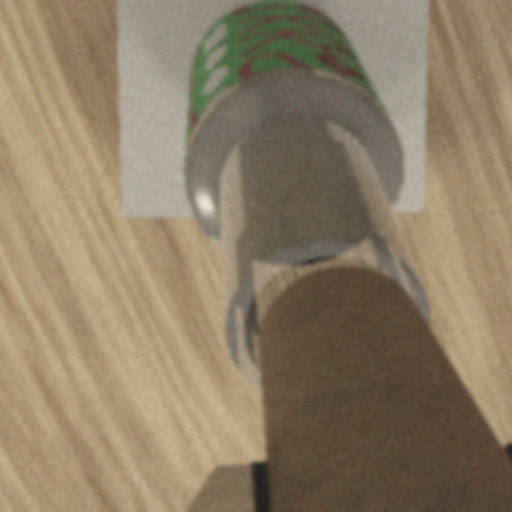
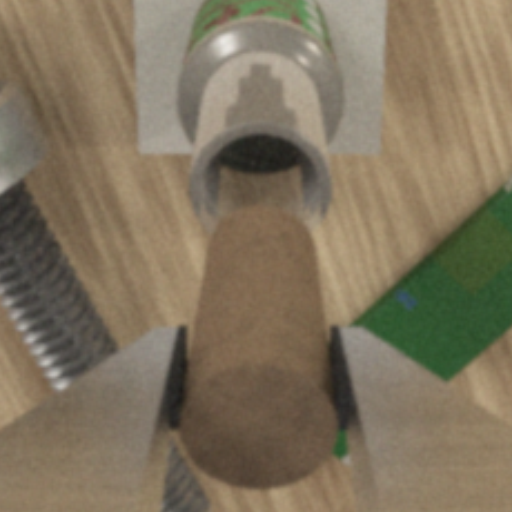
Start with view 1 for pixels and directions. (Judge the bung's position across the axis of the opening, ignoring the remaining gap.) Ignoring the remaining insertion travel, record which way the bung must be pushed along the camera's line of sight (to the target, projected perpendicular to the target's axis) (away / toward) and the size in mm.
Away, 4.6 mm
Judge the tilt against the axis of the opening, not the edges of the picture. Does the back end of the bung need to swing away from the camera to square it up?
Yes
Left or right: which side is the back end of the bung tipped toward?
Right
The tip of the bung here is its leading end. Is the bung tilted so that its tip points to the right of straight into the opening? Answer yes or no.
no
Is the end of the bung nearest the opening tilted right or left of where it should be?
left
